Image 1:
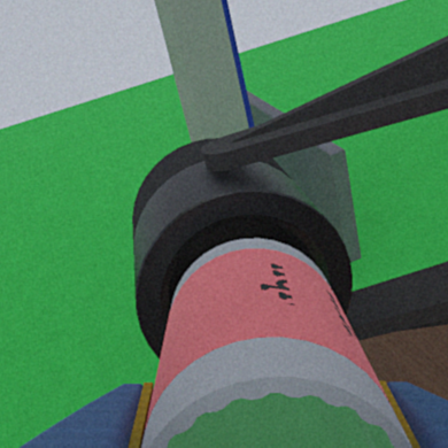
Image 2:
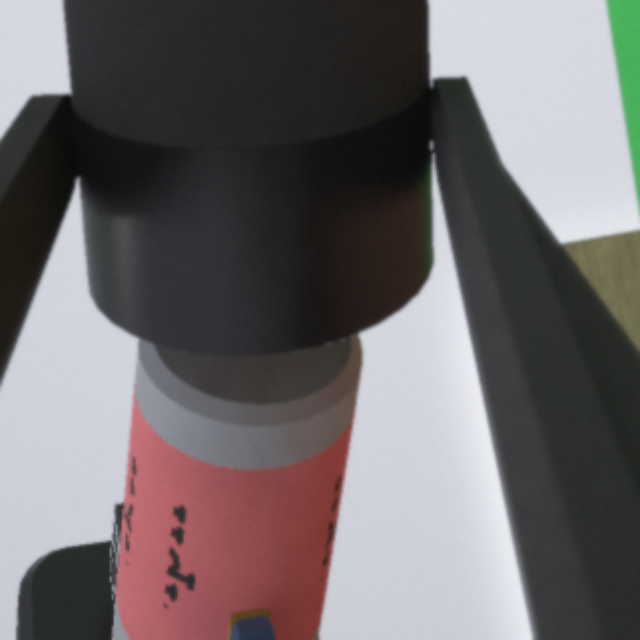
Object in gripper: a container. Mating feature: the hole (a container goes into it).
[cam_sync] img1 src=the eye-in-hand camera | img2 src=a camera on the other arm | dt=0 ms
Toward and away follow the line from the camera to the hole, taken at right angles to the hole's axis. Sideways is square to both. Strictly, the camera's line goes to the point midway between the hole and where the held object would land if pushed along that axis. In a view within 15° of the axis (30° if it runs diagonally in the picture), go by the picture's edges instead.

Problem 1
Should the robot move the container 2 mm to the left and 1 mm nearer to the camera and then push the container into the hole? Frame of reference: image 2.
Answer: No. That move goes the wrong way. Tilt the container's back end 9 deg to the right and 7 deg nearer to the camera, pivoting on its leading end. Shift the container 2 mm to the right and 1 mm nearer to the camera. Then push it straight in.

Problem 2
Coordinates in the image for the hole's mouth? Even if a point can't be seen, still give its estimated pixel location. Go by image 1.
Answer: (246, 295)

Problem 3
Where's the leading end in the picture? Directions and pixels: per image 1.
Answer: (252, 315)

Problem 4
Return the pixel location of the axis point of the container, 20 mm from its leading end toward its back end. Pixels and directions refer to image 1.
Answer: (258, 356)

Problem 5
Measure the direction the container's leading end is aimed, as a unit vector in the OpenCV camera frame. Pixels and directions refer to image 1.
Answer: [0.01, -0.16, 0.99]

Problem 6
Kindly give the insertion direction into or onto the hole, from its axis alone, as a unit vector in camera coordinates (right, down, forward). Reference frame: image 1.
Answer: [-0.13, -0.28, 0.95]

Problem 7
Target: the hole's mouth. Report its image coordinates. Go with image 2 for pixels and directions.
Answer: (263, 257)

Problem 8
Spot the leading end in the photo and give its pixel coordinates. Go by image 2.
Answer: (253, 332)

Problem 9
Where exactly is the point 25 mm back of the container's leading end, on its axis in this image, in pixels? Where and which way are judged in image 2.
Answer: (237, 462)

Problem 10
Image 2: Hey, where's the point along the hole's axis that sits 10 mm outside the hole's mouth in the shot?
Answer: (266, 317)

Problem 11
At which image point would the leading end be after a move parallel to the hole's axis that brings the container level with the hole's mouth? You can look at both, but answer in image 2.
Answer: (249, 256)

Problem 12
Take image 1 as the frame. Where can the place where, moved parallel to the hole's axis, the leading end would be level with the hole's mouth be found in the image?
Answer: (242, 288)
